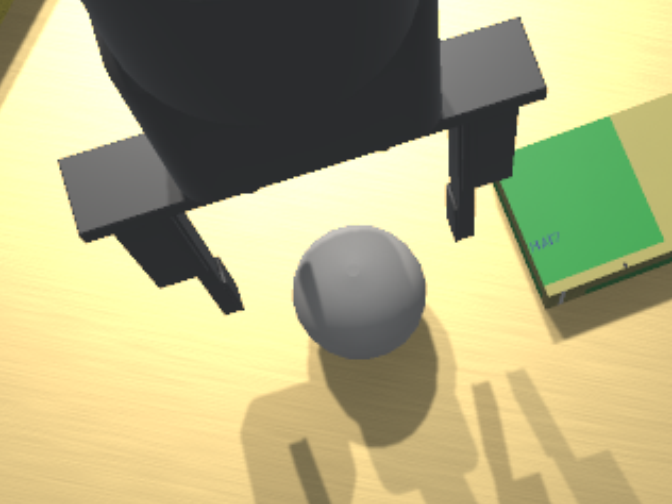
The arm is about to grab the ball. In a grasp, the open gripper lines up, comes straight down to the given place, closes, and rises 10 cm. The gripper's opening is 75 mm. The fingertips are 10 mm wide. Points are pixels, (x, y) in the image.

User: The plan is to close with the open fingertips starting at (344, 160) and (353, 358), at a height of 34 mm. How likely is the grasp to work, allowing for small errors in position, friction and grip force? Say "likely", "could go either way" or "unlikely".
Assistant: could go either way
